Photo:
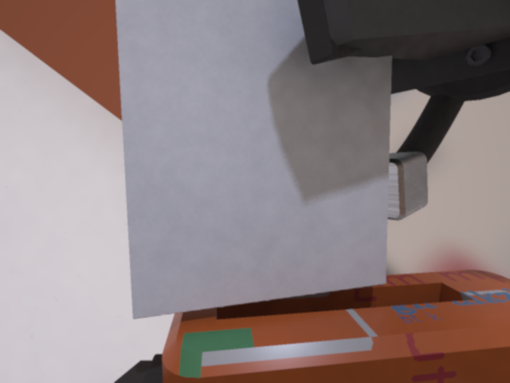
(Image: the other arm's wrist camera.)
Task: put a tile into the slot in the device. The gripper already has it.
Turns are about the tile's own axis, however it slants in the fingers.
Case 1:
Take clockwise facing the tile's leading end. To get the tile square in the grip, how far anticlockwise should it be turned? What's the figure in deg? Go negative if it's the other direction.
-23.1

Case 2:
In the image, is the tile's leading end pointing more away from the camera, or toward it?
Away
